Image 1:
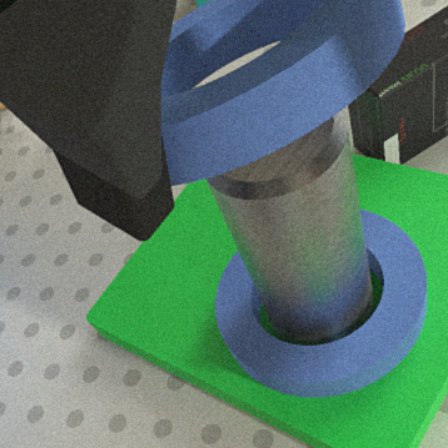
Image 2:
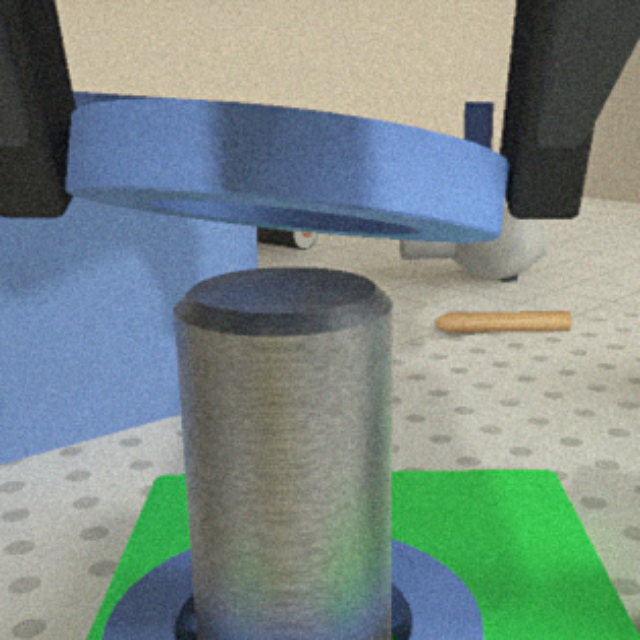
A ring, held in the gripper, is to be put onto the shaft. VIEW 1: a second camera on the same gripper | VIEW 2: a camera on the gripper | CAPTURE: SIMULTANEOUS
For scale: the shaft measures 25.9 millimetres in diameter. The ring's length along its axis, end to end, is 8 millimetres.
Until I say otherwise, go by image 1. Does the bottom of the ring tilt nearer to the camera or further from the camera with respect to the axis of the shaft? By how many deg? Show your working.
If it were straight, the ring would be seen about 56° from end-on
It's seen about 71° from end-on
Its top leans 71 - 56 = 15° further from the camera, so its bottom points nearer to the camera
So: 15° nearer
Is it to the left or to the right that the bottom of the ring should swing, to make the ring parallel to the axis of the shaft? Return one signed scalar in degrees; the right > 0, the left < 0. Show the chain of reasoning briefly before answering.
Bottom at [245, 89]
10 mm back along its center line: [219, 26]
If it were straight, that would be at [227, 30]
The difference has a component of 6.7 px to the left
At about 6.92 px/mm, that's 6.7 / 6.92 = 1.0 mm
Its top leans asin(1.0 / 10) = 6° that way, so its bottom points to the right
So: -6
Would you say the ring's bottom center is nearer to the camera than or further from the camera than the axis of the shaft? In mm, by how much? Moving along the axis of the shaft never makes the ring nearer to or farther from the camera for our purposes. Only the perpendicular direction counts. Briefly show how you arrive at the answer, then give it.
Image 1: bottom at [245, 89], shaft at [269, 133]
Image 2: bottom at [286, 218], shaft at [283, 287]
Let g be the gap along the axis, d the offset away from image 1's camera, and s the offset to the right in image 1
s ≈ -1.5 mm
In image 1 it looks 7.4 mm out along the axis: 0.79 g + 0.62 d + 0.01 s = 7.4
In image 2 it looks 0.6 mm across the axis (right is positive): 0.76 d + 0.65 s = 0.6
Solving: g = 7.8 mm, d = 2.1 mm
So: 2.1 mm further
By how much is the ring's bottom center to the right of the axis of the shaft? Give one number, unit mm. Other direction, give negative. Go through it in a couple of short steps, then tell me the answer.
Bottom at [245, 89], shaft at [269, 133]
Gap along the axis ≈ 7.8 mm
Pushed straight on, it lands at [258, 128]
Its miss has a component of 9.1 px to the left
Scale that way ≈ 5.96 px/mm
Offset = 9.1 / 5.96 = 1.5 mm
So: -1.5
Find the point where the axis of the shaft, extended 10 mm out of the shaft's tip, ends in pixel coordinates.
[253, 81]
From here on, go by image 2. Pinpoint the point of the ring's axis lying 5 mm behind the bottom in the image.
[290, 176]
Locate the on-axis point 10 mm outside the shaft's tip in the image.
[280, 203]
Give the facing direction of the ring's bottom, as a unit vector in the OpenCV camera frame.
[-0.10, 0.99, 0.07]
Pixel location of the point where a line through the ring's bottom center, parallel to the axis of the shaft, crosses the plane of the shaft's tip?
[288, 282]
